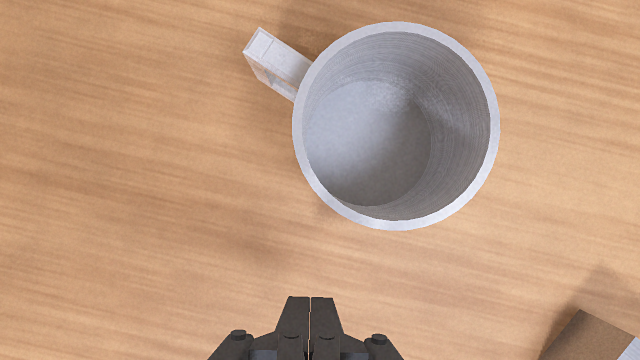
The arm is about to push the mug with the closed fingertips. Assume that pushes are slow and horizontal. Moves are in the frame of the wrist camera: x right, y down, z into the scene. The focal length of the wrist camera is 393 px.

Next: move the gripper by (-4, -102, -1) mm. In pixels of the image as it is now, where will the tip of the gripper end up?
(300, 63)

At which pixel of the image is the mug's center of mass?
(366, 131)

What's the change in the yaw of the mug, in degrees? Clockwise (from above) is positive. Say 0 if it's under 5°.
43
